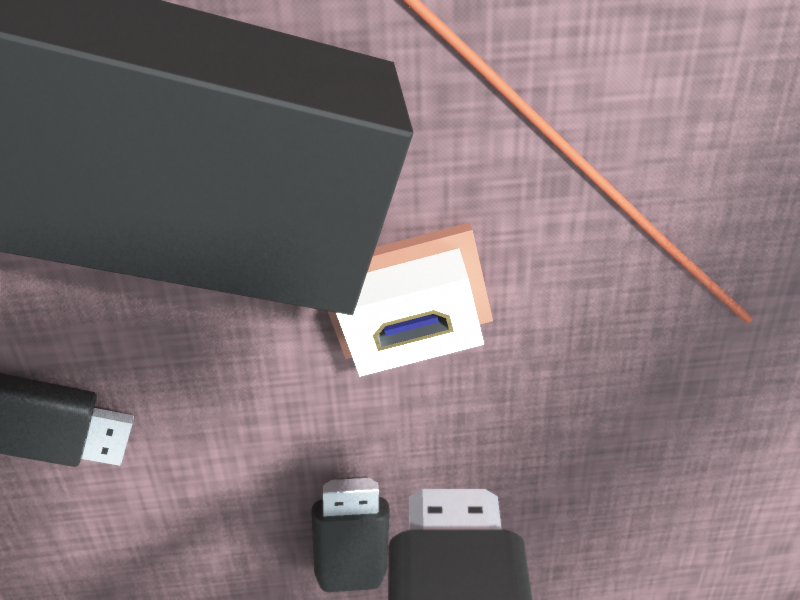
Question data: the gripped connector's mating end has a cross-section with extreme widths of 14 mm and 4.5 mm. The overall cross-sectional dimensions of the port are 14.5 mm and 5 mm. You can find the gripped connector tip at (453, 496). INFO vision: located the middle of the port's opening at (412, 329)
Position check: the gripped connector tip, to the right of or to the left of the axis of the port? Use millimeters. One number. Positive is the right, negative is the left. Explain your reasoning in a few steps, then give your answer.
Tip at (453, 496), port at (412, 329)
Gap along the axis ≈ 45.2 mm
Pushed straight in, it lands at (418, 324)
Its miss has a component of 7.4 px to the right
Scale that way ≈ 4.91 px/mm
Offset = 7.4 / 4.91 = 1.5 mm
So: 1.5
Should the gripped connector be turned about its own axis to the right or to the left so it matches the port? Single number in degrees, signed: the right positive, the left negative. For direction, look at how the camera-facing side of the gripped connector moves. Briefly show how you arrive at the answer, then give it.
Across its tip, its midline runs from (409, 496) to (497, 496)
Matched to the port, that would run from (410, 503) to (496, 490)
So it's rolled about 14° to the right
So: -14
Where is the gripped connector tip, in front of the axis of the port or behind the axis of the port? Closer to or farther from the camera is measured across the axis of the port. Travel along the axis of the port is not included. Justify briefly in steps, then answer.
Tip at (453, 496), port at (412, 329)
Gap along the axis ≈ 45.2 mm
Pushed straight in, it lands at (418, 324)
Its miss has a component of 3.1 px toward the viewer
Scale that way ≈ 3.86 px/mm
Offset = 3.1 / 3.86 = 0.8 mm
So: in front
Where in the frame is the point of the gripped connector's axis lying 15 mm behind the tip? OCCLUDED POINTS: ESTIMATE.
(458, 580)
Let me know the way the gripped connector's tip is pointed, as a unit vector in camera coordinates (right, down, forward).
[0.00, -0.61, 0.79]
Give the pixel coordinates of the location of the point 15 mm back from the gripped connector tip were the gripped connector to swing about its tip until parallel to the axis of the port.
(469, 578)
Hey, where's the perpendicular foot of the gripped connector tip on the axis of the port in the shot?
(444, 502)
